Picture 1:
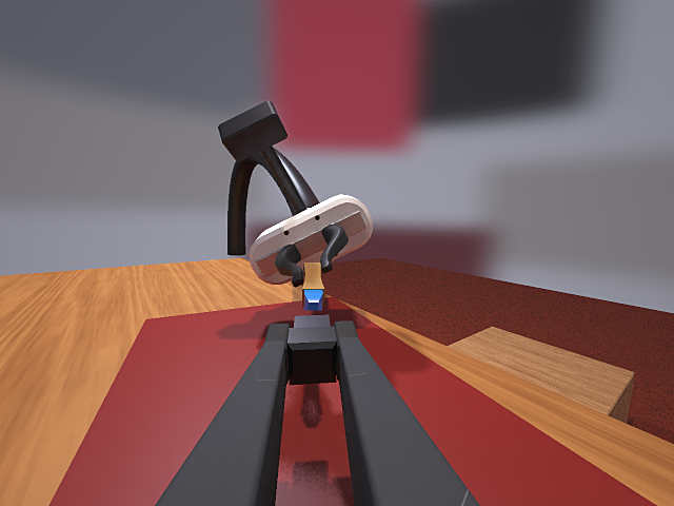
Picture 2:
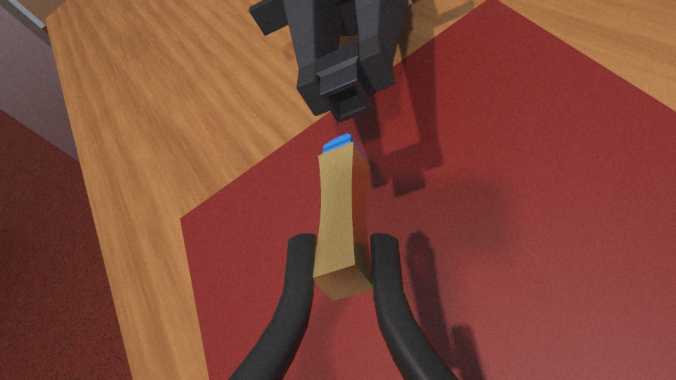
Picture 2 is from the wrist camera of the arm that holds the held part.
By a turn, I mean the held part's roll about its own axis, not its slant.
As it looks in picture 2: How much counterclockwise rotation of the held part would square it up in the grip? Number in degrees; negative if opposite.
-28

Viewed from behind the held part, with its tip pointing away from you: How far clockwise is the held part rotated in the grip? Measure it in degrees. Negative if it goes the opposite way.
-28

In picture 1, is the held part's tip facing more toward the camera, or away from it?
Toward

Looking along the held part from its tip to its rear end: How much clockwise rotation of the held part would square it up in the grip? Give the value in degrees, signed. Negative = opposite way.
-28
